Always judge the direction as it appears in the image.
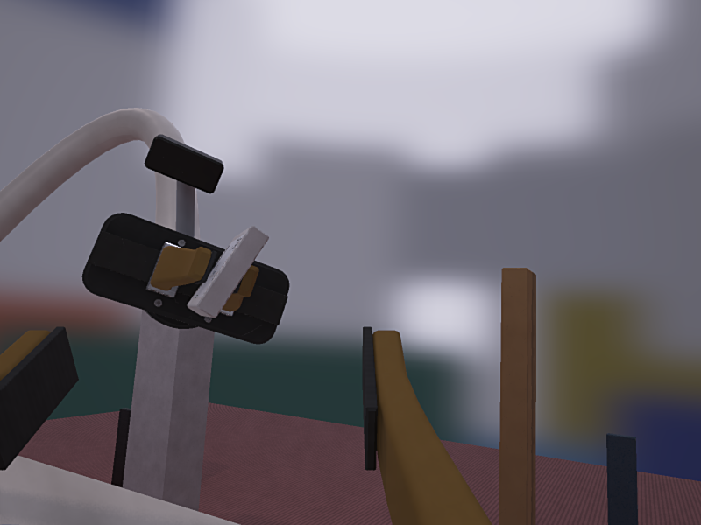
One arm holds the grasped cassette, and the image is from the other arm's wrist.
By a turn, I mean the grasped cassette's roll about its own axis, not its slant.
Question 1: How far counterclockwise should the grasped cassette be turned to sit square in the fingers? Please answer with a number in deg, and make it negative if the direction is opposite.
14
